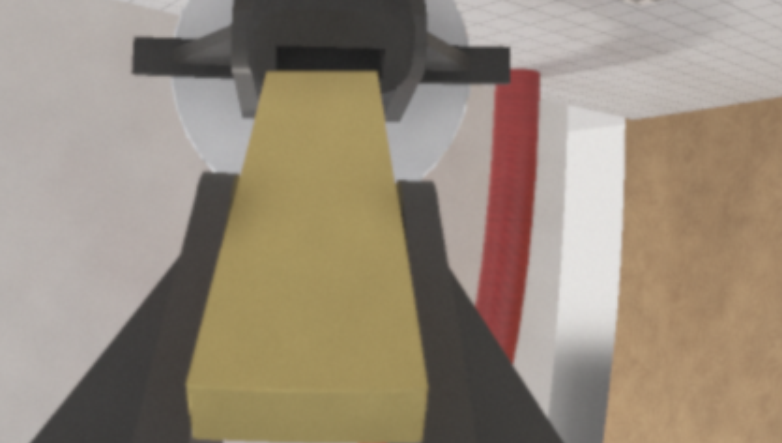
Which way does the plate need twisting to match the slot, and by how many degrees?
Clockwise, 2°
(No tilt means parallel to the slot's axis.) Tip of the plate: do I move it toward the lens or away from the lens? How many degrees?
Toward the lens, 20°
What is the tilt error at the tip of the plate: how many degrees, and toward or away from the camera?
20° away from the camera
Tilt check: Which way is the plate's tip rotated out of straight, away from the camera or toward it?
The tip is rotated 20° away from the camera.
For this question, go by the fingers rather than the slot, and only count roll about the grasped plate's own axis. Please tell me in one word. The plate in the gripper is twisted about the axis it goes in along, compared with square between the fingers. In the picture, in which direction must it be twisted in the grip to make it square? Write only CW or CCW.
CW
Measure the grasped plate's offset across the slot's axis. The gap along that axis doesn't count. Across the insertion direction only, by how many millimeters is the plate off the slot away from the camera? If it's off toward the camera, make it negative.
+1.2 mm
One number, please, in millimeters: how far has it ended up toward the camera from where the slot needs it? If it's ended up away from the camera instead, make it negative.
-1.2 mm
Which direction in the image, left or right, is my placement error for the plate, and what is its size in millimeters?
Left, 1.5 mm
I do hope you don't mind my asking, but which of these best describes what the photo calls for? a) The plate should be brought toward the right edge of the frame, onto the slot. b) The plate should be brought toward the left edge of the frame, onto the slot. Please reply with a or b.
a
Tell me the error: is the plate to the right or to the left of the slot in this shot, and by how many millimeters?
To the left, 1.5 millimeters
